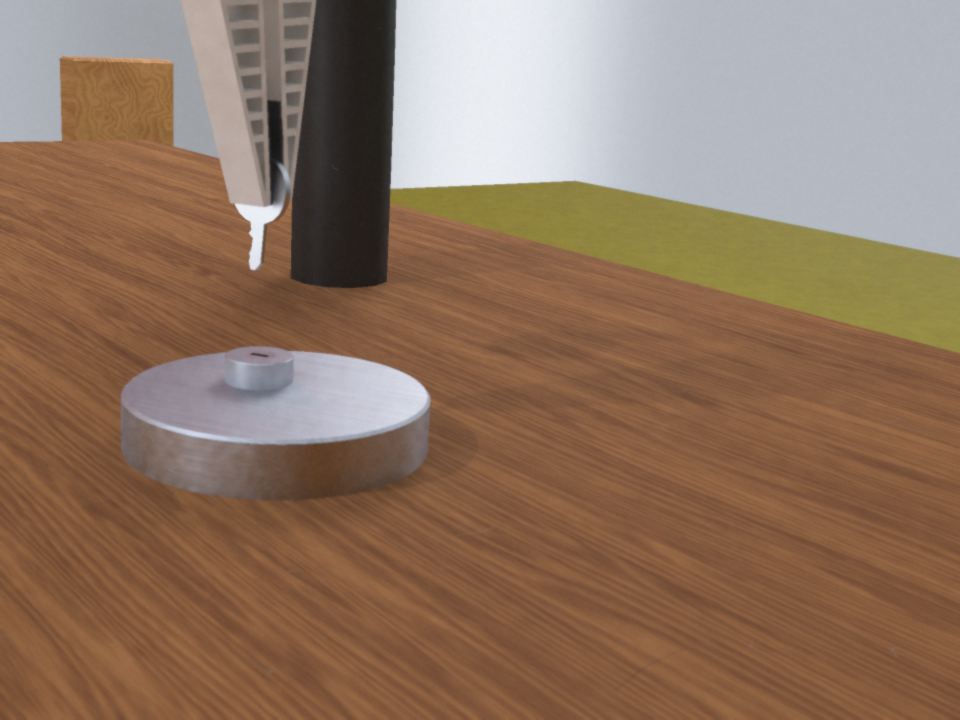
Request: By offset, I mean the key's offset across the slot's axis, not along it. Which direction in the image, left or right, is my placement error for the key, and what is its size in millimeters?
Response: Left, 3 mm
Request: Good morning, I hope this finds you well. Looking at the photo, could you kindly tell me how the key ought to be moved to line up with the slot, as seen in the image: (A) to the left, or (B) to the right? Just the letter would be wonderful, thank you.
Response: B
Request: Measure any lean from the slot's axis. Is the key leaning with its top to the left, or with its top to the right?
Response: Top to the right
